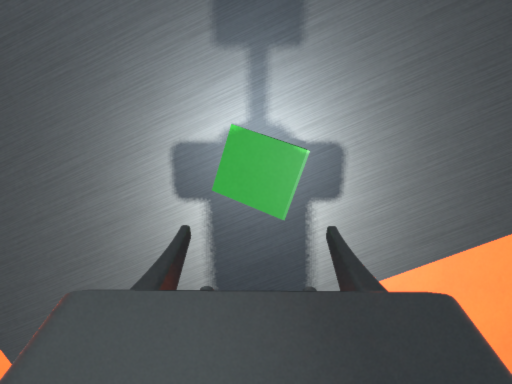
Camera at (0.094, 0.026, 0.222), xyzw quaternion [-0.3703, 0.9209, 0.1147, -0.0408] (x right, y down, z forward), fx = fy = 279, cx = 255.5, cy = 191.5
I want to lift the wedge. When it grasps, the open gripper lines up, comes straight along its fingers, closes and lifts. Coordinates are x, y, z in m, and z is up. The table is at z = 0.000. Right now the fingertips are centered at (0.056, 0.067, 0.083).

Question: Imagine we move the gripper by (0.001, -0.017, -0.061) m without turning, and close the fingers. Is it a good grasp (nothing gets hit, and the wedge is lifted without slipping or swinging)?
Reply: No

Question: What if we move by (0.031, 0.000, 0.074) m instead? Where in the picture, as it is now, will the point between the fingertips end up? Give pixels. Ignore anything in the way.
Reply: (170, 262)

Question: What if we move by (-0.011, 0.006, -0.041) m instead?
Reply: (264, 224)
